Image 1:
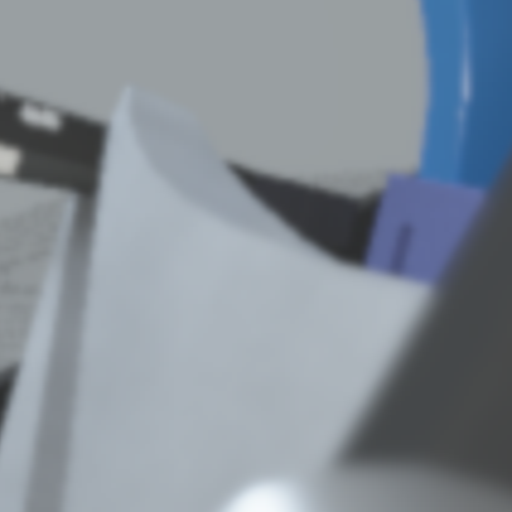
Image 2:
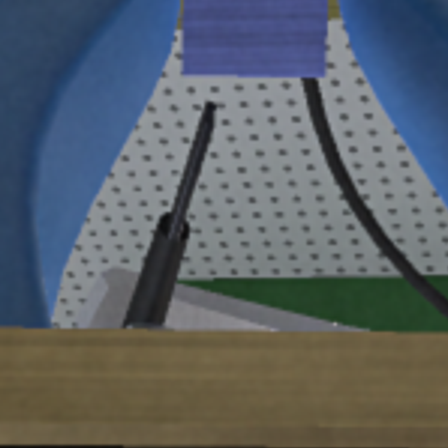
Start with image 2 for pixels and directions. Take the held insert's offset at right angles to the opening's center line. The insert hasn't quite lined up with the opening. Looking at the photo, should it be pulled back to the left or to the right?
It should be pulled back to the right.
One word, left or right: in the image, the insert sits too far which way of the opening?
left
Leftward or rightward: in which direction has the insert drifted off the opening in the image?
Leftward
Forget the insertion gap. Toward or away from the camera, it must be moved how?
Away from the camera
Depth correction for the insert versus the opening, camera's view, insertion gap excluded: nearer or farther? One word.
farther
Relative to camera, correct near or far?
Far
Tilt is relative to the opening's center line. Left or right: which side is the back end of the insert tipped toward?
Left
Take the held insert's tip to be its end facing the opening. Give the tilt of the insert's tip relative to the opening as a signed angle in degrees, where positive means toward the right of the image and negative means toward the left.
+16°
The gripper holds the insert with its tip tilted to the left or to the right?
The tip is tilted to the right.
